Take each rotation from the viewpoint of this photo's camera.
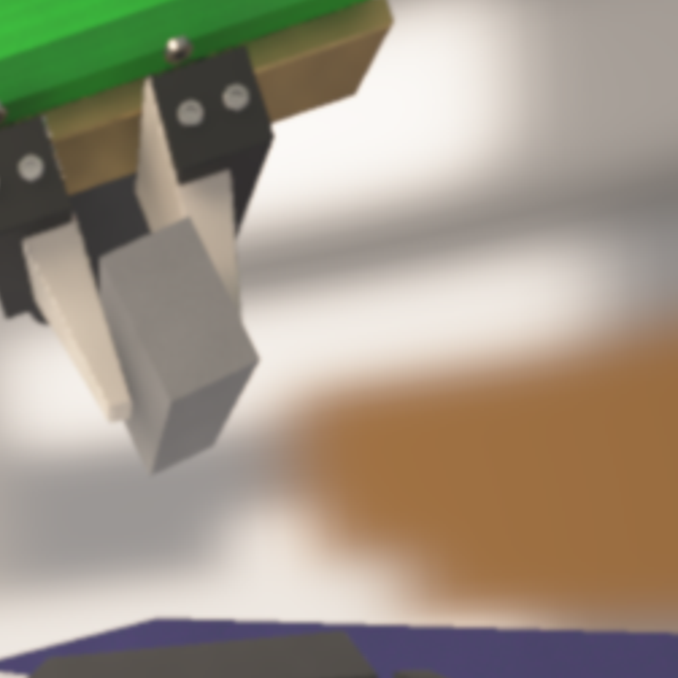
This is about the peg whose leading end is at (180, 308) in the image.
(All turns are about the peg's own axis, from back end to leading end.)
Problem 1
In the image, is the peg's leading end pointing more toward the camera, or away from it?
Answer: toward
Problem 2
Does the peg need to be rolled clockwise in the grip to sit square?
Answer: yes
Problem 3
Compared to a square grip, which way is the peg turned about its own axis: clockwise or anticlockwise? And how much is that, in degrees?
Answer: anticlockwise, 7°
